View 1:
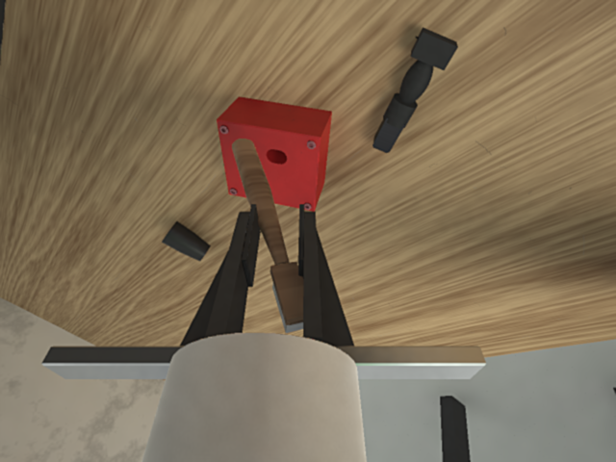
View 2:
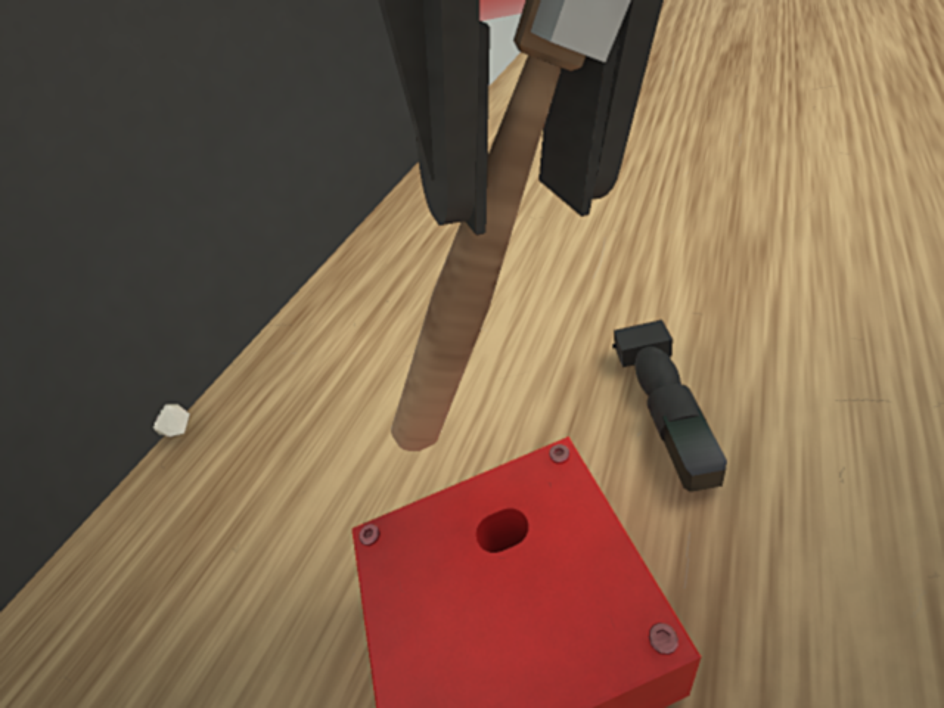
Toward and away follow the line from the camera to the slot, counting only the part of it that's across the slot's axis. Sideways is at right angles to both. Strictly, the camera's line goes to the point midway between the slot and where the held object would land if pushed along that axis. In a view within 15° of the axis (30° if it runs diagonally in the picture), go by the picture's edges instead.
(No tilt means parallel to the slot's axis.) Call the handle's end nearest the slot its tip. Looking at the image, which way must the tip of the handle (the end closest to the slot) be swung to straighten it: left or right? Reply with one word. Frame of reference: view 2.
right
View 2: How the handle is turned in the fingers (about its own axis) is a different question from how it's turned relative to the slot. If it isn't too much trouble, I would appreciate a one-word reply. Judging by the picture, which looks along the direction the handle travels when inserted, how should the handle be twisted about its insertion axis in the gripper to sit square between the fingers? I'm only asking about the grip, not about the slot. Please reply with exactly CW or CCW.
CCW
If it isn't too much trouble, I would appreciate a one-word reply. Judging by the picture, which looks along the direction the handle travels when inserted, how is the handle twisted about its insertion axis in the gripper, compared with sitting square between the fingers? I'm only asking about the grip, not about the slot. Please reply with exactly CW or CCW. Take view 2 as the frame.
CW
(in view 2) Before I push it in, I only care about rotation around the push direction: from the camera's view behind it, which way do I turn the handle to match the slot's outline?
Counterclockwise
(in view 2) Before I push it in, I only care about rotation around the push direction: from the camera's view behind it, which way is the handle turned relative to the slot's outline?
Clockwise
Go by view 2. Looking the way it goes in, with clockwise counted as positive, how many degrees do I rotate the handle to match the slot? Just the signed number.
-5
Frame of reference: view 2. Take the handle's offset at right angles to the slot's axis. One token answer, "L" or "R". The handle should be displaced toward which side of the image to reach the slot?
R
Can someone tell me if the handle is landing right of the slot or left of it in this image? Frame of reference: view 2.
It's landing left of it.
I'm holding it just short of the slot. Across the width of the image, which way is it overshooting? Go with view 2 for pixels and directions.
To the left.
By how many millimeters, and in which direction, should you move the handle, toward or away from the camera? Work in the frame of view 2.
22.5 mm toward the camera
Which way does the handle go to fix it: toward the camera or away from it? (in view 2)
Toward the camera, 22.5 mm.
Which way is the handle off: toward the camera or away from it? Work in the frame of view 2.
Away from the camera, 22.5 mm.
